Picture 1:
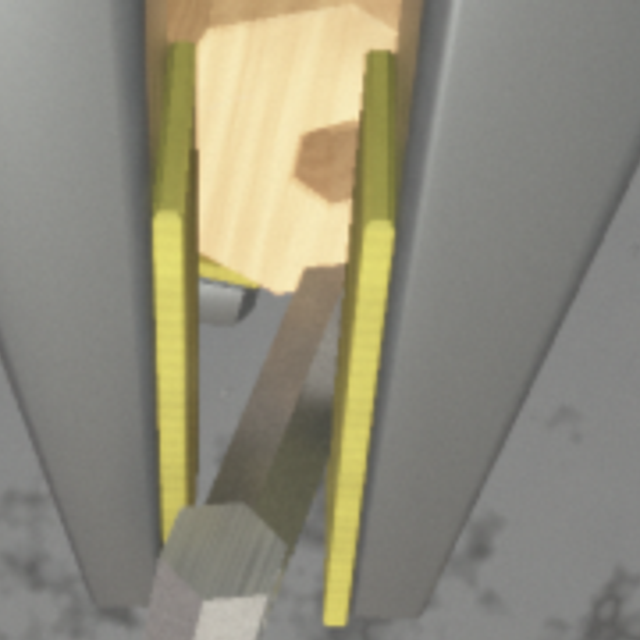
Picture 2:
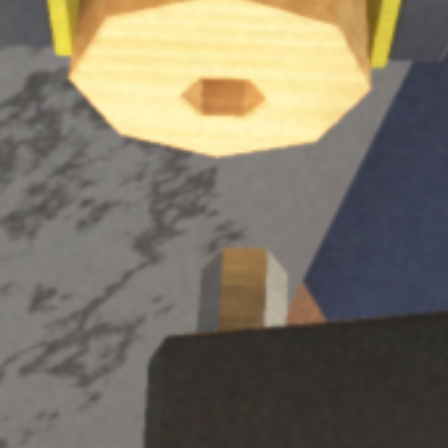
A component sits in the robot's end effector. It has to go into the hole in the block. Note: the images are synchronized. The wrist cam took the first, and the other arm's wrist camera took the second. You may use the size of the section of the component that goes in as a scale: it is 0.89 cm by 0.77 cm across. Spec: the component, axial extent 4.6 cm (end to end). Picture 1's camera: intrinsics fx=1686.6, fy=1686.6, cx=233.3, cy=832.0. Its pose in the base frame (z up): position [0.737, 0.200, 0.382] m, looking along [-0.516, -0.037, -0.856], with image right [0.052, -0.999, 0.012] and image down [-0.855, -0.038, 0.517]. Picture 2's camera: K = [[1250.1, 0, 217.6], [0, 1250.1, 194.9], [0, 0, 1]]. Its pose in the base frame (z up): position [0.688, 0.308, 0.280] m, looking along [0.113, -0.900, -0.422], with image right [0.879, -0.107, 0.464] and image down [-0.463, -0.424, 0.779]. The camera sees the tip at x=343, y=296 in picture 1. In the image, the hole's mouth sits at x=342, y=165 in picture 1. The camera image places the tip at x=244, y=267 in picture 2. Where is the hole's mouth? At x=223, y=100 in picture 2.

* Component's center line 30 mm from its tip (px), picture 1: x=239, y=554
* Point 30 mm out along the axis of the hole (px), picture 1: x=338, y=404
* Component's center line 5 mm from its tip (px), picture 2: x=242, y=306
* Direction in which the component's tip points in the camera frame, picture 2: [0.06, -0.75, 0.66]
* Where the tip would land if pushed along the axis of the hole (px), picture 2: x=249, y=99
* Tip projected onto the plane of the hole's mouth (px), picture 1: x=345, y=139
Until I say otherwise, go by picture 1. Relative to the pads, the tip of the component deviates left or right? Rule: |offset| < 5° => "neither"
Right
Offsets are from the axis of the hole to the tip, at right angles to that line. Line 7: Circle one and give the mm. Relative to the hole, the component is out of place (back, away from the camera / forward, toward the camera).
Forward, toward the camera, 2.9 mm
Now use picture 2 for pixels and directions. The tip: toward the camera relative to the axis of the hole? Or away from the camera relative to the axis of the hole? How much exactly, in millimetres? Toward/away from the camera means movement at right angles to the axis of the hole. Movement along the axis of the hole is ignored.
Toward, 0.4 mm
